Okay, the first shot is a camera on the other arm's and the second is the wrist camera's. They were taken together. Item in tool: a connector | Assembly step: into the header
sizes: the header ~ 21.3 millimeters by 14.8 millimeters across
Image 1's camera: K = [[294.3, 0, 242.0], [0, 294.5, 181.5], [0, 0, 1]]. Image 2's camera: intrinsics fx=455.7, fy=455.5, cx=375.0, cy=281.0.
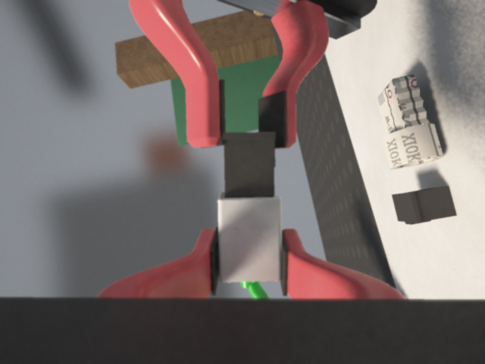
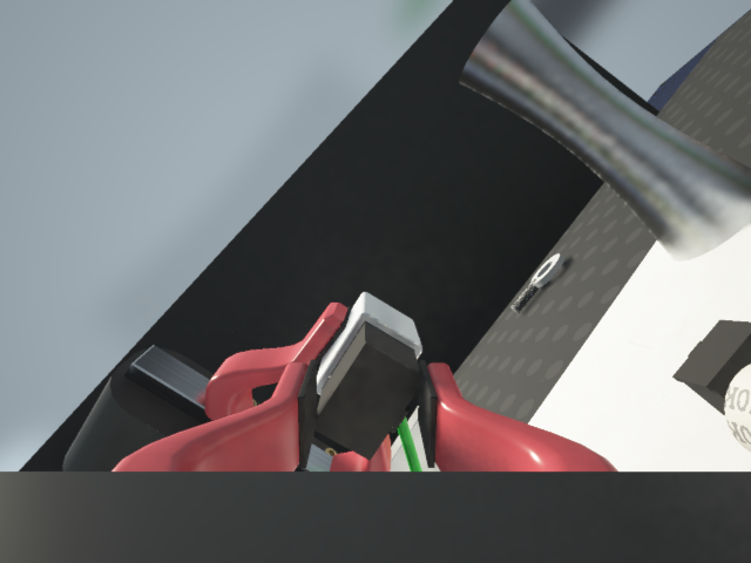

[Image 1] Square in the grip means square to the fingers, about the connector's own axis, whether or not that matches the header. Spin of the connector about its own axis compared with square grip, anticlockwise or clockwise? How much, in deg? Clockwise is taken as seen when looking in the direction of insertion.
31.3 degrees clockwise
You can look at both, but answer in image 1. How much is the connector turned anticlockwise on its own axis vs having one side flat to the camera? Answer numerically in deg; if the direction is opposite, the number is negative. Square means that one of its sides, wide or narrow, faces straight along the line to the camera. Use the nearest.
3.5
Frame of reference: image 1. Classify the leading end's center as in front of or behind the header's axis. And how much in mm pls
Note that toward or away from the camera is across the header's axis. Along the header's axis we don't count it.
0.0 mm
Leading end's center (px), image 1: [247, 194]
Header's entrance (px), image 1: [247, 194]
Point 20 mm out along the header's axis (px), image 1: [246, 132]
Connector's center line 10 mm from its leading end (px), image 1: [247, 163]
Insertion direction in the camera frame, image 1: [0.02, 1.00, 0.05]
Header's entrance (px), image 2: [367, 369]
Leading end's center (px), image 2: [367, 369]
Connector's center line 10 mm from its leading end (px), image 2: [367, 386]
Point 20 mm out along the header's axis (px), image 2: [367, 405]
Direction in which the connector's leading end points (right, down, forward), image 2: [-0.01, -0.19, 0.98]
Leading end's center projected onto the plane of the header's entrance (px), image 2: [367, 369]
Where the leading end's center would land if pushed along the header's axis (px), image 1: [247, 194]
